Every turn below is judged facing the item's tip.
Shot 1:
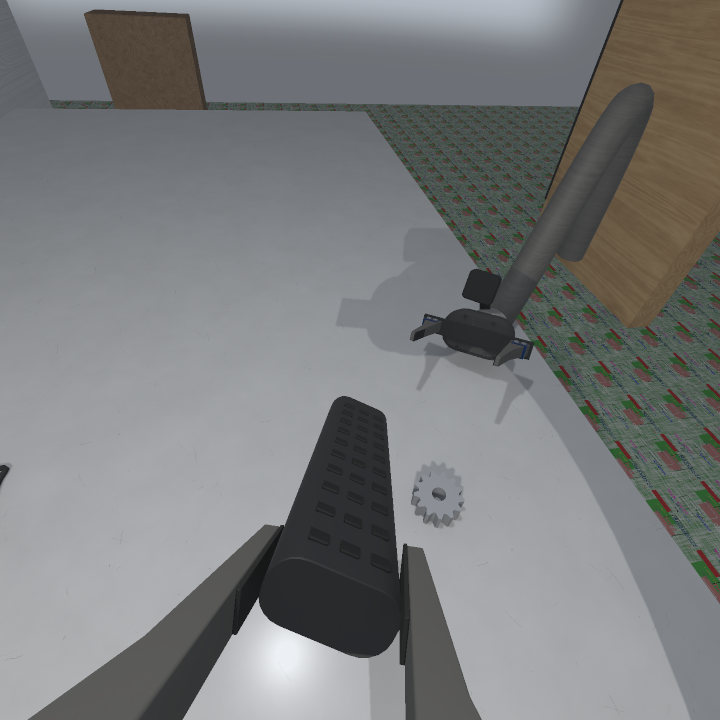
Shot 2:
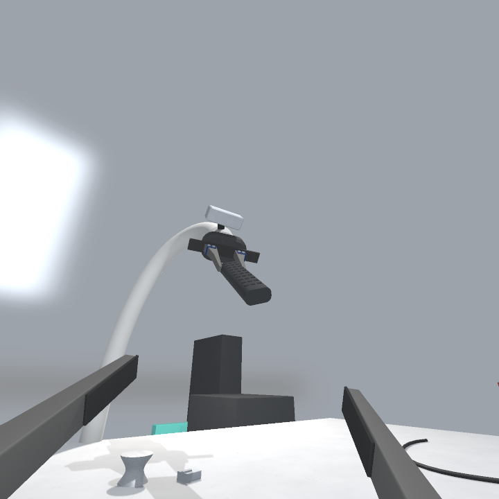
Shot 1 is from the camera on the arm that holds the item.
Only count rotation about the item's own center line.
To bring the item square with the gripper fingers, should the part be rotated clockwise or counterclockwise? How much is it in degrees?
19° clockwise
